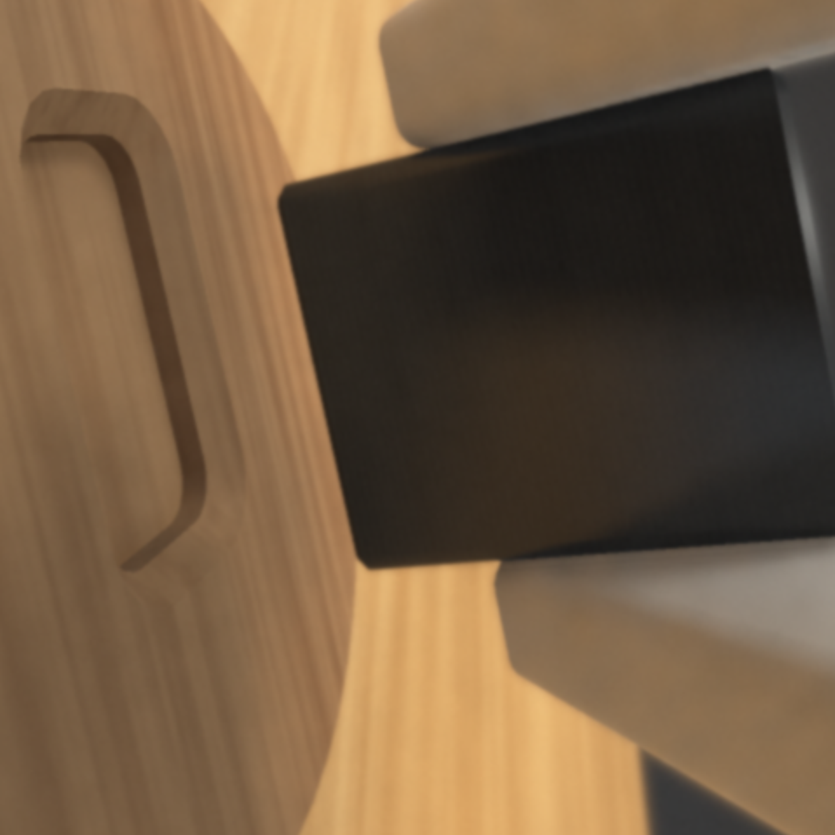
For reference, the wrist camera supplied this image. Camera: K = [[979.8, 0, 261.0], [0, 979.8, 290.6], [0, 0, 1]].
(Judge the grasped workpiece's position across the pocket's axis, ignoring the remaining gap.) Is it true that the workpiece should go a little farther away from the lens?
No

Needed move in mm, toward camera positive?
2 mm

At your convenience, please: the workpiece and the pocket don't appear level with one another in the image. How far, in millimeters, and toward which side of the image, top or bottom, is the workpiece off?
Toward the bottom, 3 mm

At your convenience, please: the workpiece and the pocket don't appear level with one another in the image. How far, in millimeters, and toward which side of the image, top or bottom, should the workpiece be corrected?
Toward the top, 3 mm
